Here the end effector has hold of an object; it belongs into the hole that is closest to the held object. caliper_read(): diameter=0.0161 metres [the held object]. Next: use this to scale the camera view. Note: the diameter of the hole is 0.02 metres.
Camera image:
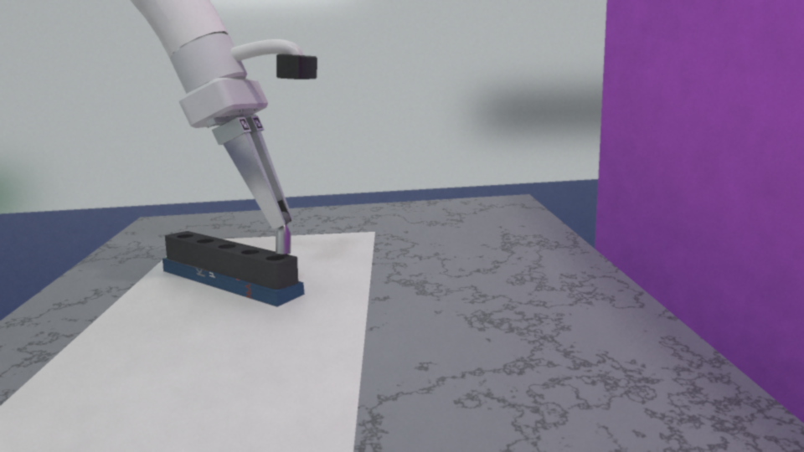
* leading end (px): [283, 253]
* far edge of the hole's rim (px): [275, 255]
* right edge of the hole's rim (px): [284, 257]
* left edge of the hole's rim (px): [265, 258]
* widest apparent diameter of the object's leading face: 14 px
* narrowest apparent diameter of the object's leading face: 2 px
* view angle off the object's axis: 83 degrees
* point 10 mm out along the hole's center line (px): [274, 249]
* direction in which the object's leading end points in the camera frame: [-0.02, 1.00, 0.07]
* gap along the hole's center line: 3.2 mm
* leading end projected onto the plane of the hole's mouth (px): [283, 256]
